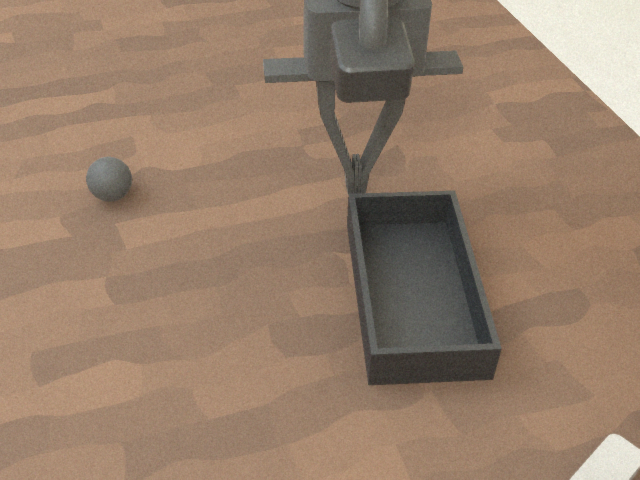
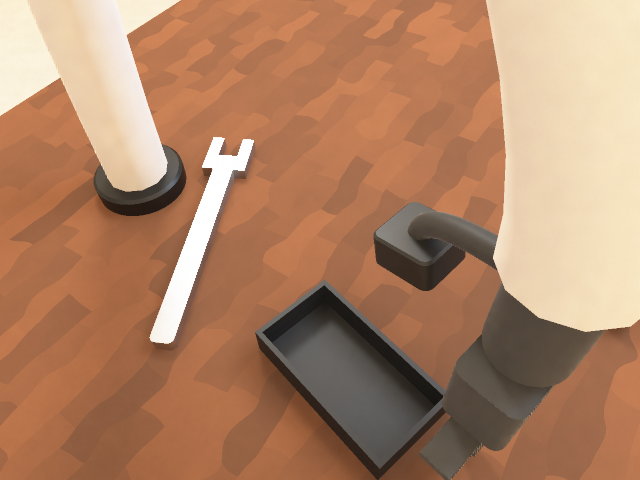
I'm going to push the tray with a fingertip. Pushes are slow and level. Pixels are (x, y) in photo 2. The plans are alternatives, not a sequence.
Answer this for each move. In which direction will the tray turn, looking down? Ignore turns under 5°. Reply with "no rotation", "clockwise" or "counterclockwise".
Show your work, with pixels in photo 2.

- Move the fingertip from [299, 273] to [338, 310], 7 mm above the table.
Center of mass: [348, 373]
Looking along the push, its line passes 33 mm left of the center of mass.
Pushing on the left turns it clockwise.
Answer: clockwise

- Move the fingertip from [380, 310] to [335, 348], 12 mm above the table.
Center of mass: [348, 373]
Looking along the push, its line passes 22 mm right of the center of mass.
Pushing on the right turns it counterclockwise.
Answer: counterclockwise

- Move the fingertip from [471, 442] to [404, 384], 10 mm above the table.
Center of mass: [348, 373]
Looking along the push, its line passes 24 mm right of the center of mass.
Pushing on the right turns it counterclockwise.
Answer: counterclockwise

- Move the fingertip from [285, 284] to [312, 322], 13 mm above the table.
Center of mass: [348, 373]
Looking along the push, its line passes 1 mm right of the center of mass.
That leaves almost no lever to turn it.
Answer: no rotation

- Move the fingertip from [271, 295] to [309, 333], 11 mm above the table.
Center of mass: [348, 373]
The line of the push goes through the center of mass.
That leaves almost no lever to turn it.
Answer: no rotation

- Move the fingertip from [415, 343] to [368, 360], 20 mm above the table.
Center of mass: [348, 373]
The line of the push goes through the center of mass.
That leaves almost no lever to turn it.
Answer: no rotation
